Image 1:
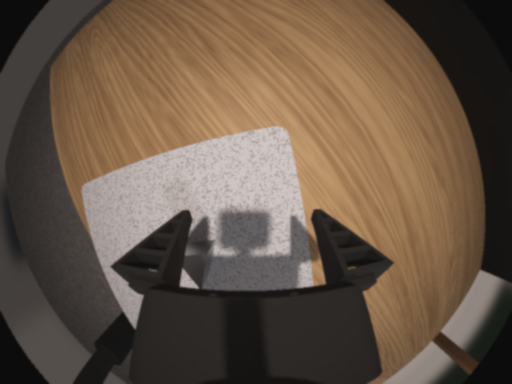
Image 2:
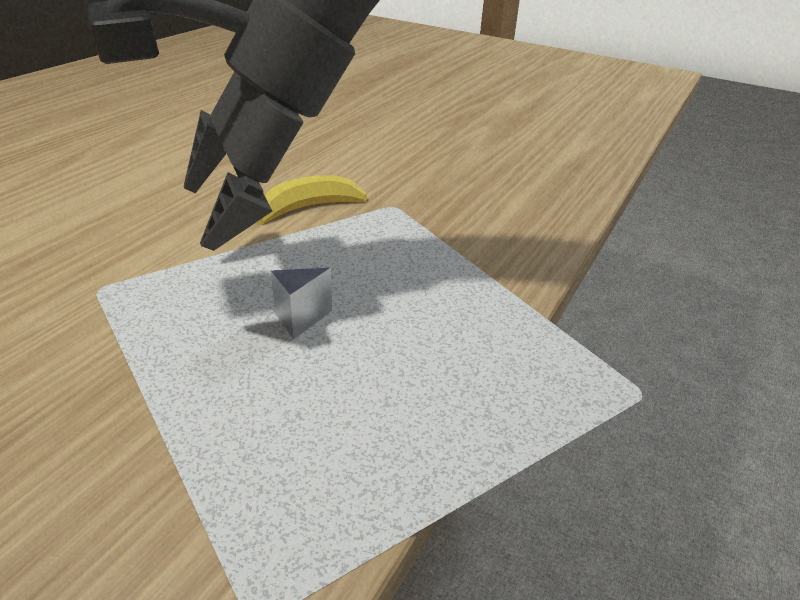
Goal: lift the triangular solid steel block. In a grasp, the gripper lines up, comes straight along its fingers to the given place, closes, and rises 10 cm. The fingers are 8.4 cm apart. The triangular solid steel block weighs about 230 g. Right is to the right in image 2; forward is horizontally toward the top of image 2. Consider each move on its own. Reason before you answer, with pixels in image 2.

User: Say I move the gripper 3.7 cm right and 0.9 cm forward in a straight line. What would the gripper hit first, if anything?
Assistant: Path of the gripper's tip: (197, 216) to (250, 211)
Height above the table: 7.2 cm to 7.2 cm
Nothing is in the way.
Answer: Nothing

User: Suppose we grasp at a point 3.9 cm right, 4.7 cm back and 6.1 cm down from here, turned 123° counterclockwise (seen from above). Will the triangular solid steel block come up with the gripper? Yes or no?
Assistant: Open fingertips: (201, 352) and (286, 295)
Their height above the table: 1.1 cm
Way in: clear.
The fingers overlap it by 0.9 cm from their tips.
They only catch its edge, so the first finger pushes it aside.
Answer: No

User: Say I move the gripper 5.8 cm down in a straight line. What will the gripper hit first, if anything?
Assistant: Path of the gripper's tip: (197, 216) to (208, 281)
Height above the table: 7.2 cm to 1.4 cm
Nothing is in the way.
Answer: Nothing

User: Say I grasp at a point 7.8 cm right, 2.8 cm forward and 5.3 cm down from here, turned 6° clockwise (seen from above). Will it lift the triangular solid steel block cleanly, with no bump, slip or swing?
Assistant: Open fingertips: (303, 234) and (320, 288)
Their height above the table: 1.9 cm
Way in: a finger hits the triangular solid steel block at (330, 271).
Answer: No

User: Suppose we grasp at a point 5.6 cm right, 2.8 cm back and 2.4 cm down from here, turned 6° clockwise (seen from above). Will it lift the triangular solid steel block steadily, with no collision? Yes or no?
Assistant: Open fingertips: (264, 237) and (278, 300)
Their height above the table: 4.8 cm
Way in: clear.
Between the pads: nothing. They close 0.6 cm short of it.
Answer: No

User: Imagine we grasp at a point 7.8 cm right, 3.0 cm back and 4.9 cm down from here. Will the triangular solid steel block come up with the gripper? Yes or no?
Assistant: Open fingertips: (288, 267) and (319, 331)
Their height above the table: 2.3 cm
Way in: clear.
The fingers overlap it by 2.5 cm from their tips.
Width at the pads: 2.4 cm
Once gripped, the pads press on it about 25° from head-on.
Weight: about 230 g
Center of mass: (299, 299)
The pads can hold that.
Answer: Yes
